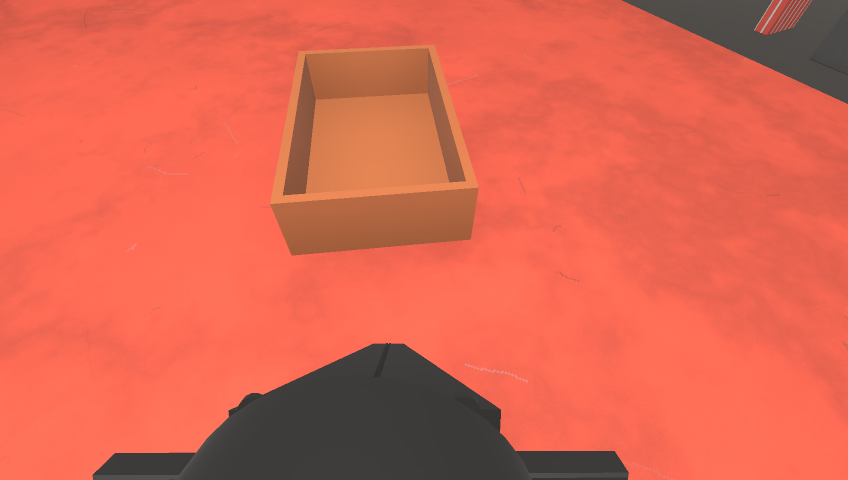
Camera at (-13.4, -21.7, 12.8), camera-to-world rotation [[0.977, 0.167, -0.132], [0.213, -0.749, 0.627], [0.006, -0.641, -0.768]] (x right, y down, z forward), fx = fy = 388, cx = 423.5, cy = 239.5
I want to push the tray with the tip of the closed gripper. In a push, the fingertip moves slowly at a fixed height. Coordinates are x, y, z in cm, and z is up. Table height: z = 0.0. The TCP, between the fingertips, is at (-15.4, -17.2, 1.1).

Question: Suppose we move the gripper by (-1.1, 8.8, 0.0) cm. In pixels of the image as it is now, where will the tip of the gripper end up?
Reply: (418, 173)

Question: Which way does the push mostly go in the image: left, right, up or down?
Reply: up

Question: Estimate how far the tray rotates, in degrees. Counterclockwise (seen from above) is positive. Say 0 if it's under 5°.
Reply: 10
